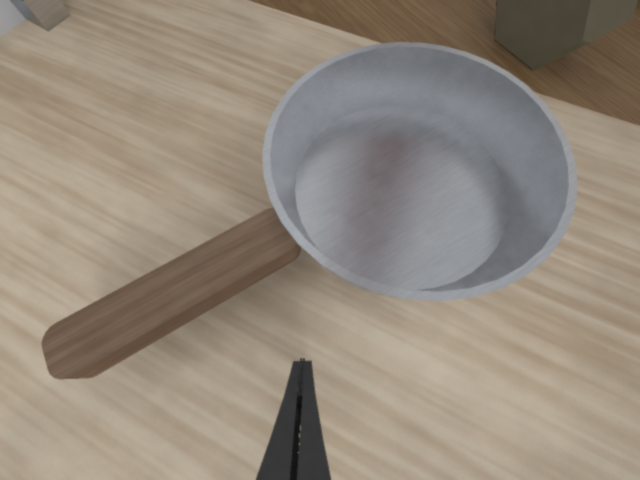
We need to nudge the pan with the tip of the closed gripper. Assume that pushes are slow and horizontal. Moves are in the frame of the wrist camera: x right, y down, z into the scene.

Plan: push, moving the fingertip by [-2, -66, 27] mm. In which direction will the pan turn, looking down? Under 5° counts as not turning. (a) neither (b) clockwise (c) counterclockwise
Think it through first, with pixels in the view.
The push goes from [303, 372] to [302, 218].
In the view, it goes mostly up.
The center of mass is at [390, 185].
The push's line passes left of the center of mass.
Pushing up, left of the center of mass, turns it clockwise.
Answer: b
